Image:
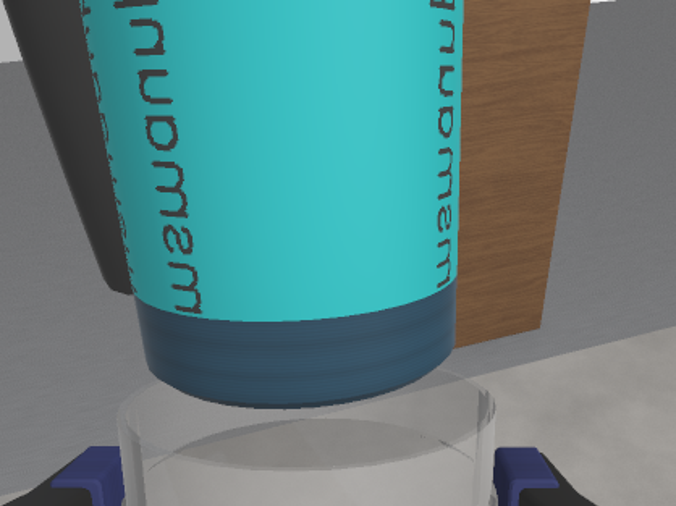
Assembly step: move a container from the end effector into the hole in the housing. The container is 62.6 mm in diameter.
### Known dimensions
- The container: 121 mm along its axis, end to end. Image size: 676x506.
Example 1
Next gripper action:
Tilt the container's tail end 3 degrees right and 8 degrees to the far side, pivoting on its leading end. Move the container 8.0 mm to the near side. Then guide it straight in.

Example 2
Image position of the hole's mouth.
(312, 397)

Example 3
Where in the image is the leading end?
(304, 346)

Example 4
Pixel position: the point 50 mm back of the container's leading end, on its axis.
(284, 83)

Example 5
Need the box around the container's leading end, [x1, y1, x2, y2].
[158, 304, 445, 408]

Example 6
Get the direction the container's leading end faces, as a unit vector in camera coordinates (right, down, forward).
[0.02, 0.91, 0.42]

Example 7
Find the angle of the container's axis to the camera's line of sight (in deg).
69 degrees

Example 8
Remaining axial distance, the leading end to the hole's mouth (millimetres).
8.5 mm

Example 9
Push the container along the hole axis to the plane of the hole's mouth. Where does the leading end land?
(305, 386)
